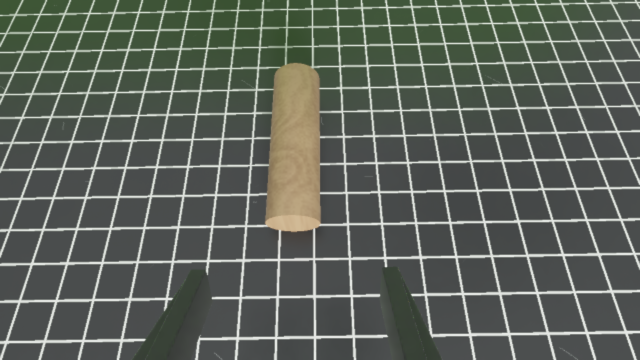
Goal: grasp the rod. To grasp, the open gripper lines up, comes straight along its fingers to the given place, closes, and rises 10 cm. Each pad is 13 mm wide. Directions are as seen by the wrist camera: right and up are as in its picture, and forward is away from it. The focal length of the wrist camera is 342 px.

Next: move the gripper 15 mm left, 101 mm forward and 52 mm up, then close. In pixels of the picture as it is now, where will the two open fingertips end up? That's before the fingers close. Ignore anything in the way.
(237, 157) and (330, 156)

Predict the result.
It's held firmly, and lifts cleanly.
